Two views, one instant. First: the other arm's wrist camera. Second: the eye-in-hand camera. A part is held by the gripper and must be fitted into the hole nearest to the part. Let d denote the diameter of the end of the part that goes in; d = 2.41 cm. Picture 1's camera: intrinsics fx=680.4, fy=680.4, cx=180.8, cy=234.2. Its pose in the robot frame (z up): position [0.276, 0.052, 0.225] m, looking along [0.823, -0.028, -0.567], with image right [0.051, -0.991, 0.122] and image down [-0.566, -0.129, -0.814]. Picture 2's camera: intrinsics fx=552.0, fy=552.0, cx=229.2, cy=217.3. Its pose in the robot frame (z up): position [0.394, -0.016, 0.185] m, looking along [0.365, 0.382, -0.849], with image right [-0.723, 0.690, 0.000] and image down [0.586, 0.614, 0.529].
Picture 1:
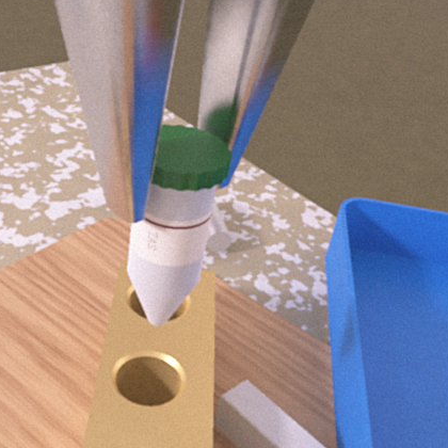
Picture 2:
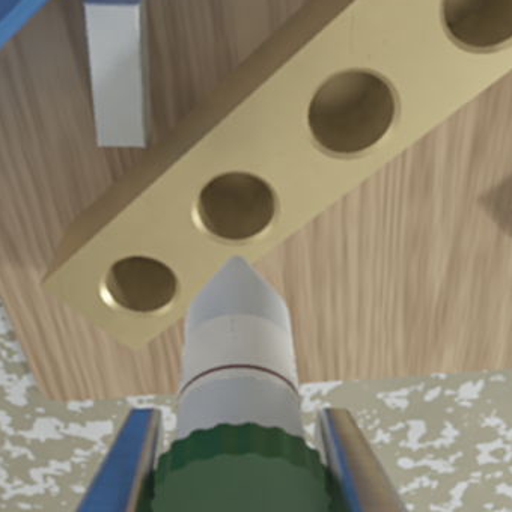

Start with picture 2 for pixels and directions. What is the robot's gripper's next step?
It's lined up and straight, so push it straight in.
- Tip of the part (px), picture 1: [157, 320]
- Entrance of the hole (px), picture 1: [148, 377]
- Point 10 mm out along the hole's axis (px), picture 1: [151, 358]
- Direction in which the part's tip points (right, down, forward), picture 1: [-0.12, 0.81, 0.57]
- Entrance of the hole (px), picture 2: [235, 210]
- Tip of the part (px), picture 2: [236, 264]
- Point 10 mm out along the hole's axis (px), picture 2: [236, 227]
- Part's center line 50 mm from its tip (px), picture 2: [239, 420]
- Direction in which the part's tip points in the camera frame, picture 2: [0.00, -0.53, 0.85]
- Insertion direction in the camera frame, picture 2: [0.00, -0.53, 0.85]
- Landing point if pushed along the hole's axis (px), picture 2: [235, 209]
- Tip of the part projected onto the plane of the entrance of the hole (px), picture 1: [149, 377]
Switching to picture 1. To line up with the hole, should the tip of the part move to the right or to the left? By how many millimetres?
Left, 0.2 mm
